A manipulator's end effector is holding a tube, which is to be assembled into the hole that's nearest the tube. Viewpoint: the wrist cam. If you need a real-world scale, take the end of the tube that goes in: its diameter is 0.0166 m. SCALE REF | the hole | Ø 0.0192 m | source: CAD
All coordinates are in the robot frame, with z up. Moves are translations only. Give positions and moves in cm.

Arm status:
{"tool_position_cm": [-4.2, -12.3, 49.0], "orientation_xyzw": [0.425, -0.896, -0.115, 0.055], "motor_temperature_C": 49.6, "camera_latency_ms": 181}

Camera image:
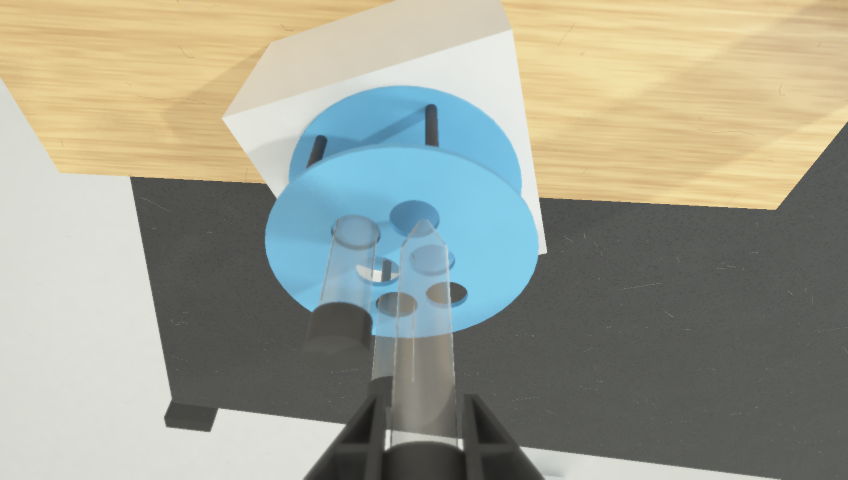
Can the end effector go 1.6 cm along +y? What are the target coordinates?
[-4.2, -10.7, 49.0]
